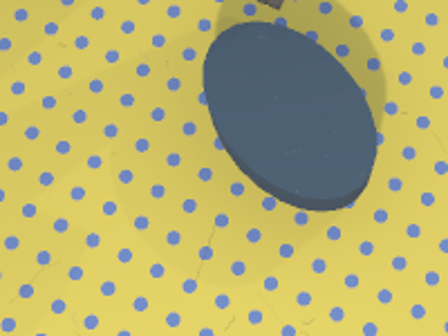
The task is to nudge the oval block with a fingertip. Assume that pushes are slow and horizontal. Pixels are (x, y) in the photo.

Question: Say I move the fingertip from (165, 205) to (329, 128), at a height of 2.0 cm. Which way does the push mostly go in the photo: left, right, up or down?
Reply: right

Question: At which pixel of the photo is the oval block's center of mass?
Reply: (289, 117)

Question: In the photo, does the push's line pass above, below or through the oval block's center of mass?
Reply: Below it

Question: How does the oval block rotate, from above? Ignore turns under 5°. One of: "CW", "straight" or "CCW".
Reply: CCW
